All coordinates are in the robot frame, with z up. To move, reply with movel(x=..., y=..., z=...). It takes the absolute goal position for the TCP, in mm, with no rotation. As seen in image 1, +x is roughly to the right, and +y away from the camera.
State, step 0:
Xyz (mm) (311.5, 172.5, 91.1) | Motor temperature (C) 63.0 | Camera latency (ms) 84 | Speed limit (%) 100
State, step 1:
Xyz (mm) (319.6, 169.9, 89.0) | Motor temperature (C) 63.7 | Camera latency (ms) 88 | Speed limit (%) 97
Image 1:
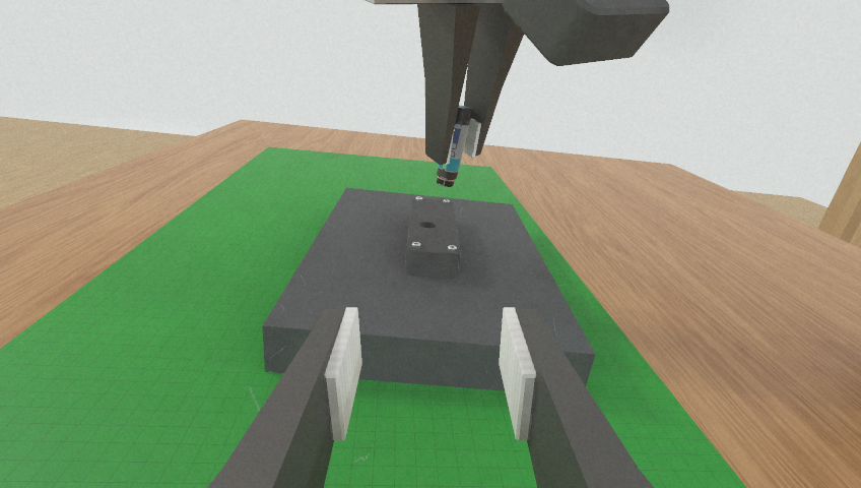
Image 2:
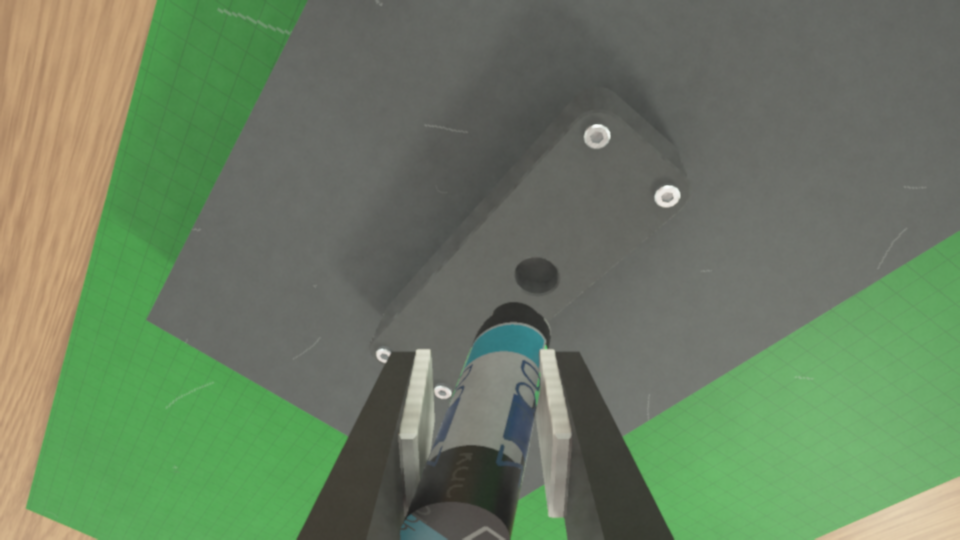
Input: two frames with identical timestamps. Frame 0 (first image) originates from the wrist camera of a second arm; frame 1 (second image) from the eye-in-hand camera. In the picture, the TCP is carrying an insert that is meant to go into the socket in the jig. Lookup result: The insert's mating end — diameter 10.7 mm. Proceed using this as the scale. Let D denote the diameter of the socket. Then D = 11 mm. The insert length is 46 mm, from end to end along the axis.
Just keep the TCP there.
movel(x=319.6, y=169.9, z=89.0)
